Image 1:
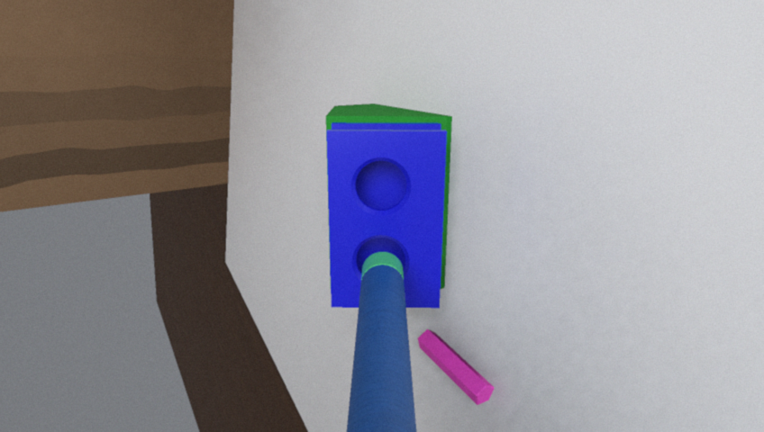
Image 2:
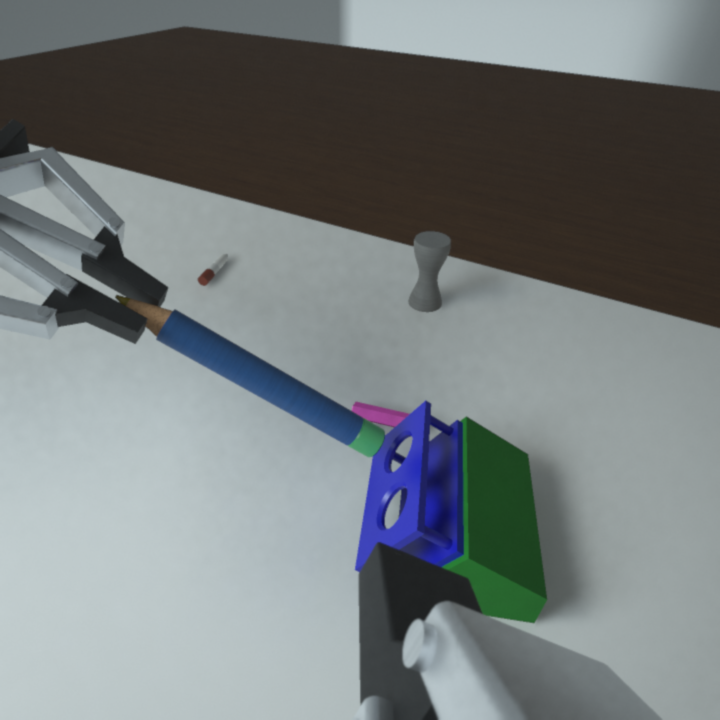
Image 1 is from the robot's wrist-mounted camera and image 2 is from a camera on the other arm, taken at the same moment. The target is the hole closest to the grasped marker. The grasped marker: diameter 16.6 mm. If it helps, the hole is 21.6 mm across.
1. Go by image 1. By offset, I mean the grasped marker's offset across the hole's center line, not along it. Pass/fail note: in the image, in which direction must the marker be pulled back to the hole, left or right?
Left

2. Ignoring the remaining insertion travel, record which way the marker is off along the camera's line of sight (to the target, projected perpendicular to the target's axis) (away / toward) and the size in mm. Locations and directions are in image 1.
Toward, 1.8 mm

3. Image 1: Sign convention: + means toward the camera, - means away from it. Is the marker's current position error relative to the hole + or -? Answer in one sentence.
The error is +.

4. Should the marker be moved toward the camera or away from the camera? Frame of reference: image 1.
away from the camera
